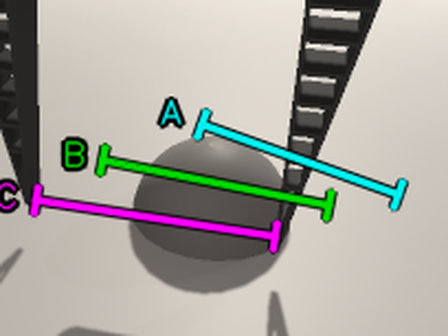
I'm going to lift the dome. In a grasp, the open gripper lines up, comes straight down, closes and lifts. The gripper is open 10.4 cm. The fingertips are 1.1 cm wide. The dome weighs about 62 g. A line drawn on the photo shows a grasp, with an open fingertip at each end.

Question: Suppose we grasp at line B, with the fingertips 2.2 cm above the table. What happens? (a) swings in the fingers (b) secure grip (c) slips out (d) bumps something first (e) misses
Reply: c
